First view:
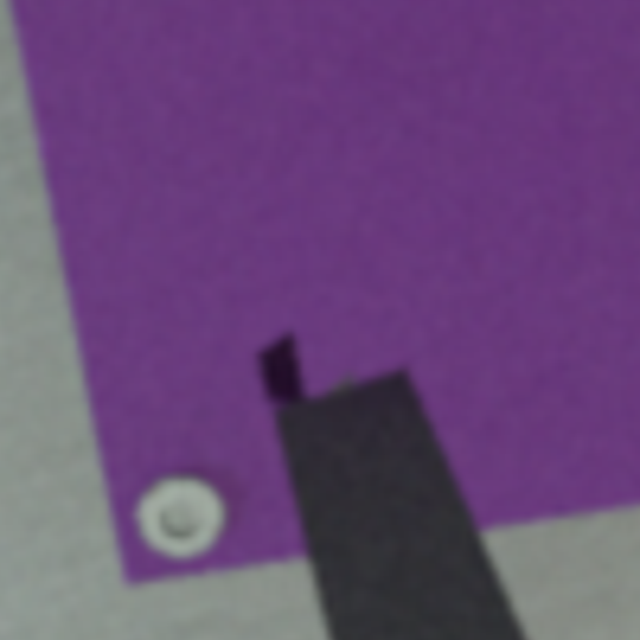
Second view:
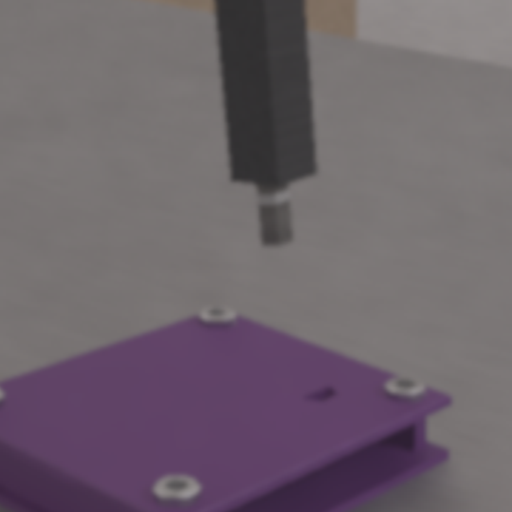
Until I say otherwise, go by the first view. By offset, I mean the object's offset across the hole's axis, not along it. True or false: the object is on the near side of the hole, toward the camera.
True
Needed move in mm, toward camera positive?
-4.8 mm
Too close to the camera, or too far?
Too close.
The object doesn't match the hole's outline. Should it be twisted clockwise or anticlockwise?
clockwise
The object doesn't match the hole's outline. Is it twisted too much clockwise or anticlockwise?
anticlockwise
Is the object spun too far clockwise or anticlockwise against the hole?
anticlockwise
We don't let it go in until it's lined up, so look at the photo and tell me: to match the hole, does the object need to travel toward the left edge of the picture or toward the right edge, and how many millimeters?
Toward the left edge, 4.8 mm
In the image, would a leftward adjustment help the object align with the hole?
Yes
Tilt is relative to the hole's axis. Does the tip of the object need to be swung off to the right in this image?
Yes.
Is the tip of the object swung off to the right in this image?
No.
